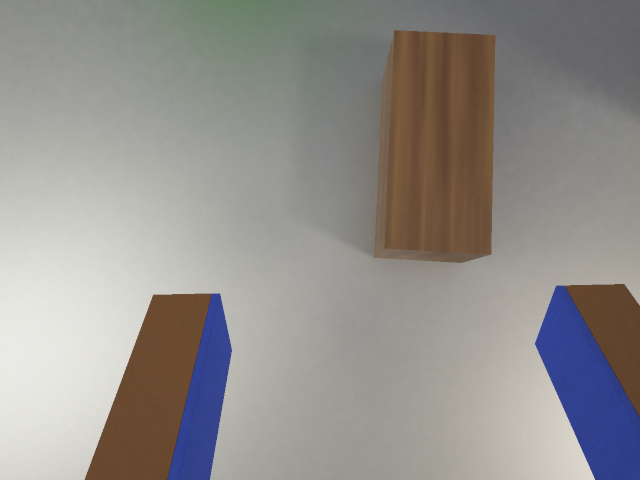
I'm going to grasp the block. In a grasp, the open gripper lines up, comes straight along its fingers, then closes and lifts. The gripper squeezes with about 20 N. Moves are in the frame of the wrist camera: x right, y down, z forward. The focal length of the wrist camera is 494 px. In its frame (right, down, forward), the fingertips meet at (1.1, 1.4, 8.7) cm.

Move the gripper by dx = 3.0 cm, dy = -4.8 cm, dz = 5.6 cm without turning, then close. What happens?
It's held firmly, and lifts cleanly.

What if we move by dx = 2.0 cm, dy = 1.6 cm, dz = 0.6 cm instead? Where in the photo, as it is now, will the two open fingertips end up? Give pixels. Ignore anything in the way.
(338, 400) and (637, 394)

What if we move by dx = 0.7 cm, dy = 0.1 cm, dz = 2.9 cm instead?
(279, 304) and (517, 299)
